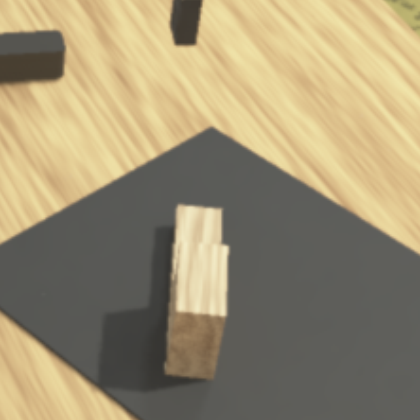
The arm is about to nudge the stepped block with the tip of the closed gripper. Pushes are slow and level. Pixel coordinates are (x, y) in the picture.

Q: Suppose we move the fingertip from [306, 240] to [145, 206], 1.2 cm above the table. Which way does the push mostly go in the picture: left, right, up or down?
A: left

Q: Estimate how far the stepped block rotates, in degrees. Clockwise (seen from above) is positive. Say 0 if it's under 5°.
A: -28
